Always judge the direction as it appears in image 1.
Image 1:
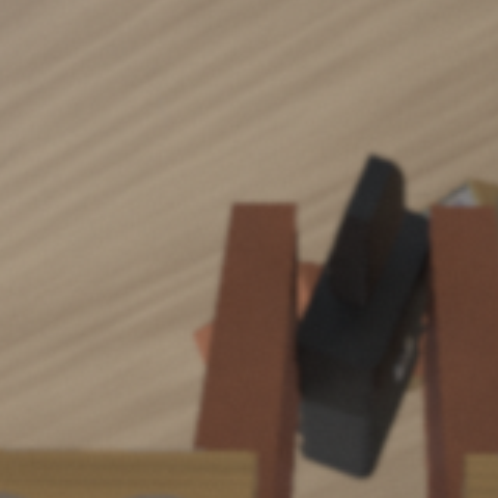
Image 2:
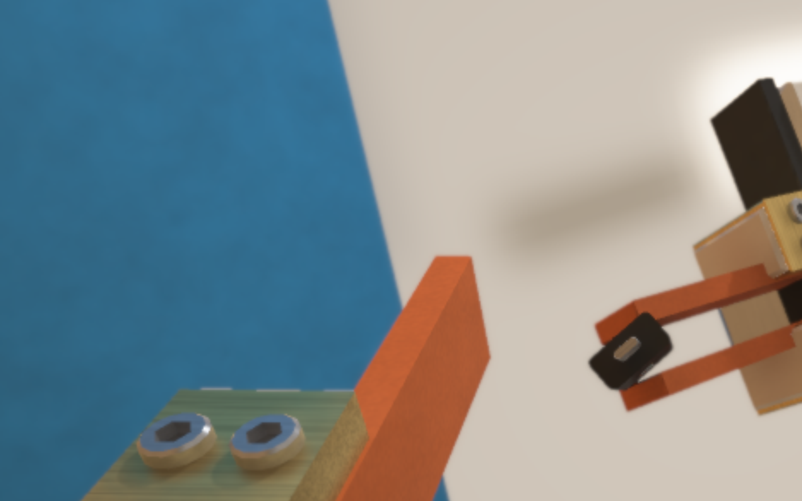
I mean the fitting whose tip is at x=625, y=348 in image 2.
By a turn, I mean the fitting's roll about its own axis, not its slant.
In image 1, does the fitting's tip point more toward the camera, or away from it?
away
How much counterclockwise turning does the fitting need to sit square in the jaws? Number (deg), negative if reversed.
20.4
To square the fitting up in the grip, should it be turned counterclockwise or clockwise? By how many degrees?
20.4° counterclockwise
